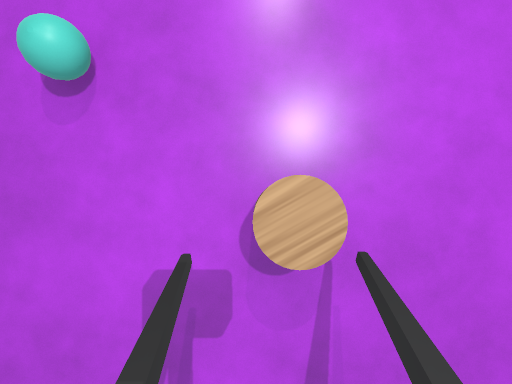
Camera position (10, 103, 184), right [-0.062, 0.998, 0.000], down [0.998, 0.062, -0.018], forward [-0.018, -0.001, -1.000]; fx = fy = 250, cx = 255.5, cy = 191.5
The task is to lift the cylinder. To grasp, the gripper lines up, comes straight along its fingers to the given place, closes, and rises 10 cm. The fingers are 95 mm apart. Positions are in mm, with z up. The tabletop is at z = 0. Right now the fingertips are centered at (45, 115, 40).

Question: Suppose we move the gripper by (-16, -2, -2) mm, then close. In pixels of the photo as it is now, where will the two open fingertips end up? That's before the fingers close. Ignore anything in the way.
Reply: (191, 229) and (353, 227)

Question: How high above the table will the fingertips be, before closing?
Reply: 38 mm

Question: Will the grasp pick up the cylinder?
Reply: Yes.
